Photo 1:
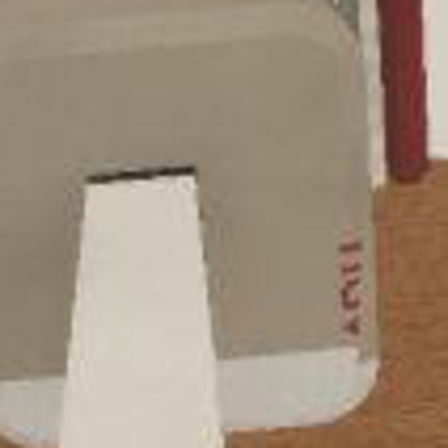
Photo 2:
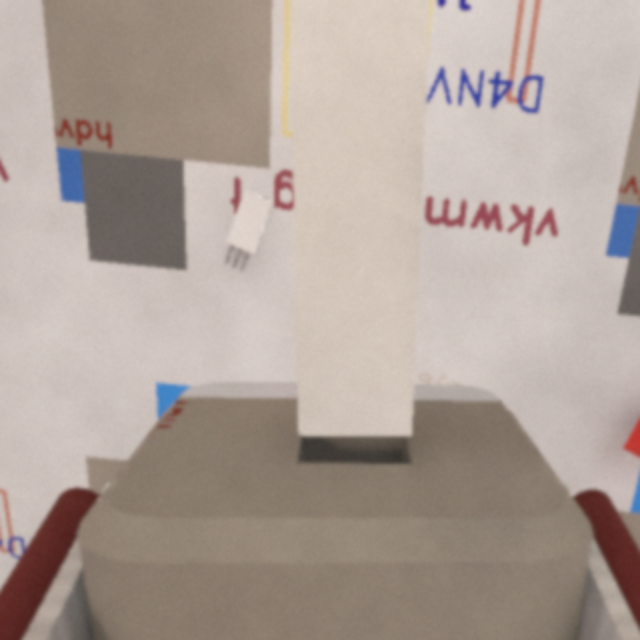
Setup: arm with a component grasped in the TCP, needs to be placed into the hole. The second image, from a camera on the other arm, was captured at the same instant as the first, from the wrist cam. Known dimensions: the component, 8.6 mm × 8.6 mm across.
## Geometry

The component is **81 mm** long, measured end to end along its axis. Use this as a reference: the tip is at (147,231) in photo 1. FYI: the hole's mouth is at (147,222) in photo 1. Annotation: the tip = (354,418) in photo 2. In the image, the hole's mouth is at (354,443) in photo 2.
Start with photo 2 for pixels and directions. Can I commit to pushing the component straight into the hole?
Yes. It's lined up and straight, so guide it straight in.
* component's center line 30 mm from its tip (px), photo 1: (148,383)
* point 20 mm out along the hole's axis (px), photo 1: (148,312)
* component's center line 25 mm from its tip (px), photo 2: (358,68)
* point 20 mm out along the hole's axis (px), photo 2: (357,182)
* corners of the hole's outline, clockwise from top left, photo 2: (303,426), (403,427), (412,463), (297,463)
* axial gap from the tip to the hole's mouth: 2.2 mm
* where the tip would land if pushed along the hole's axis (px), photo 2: (354,443)
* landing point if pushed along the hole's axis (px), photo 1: (147,223)
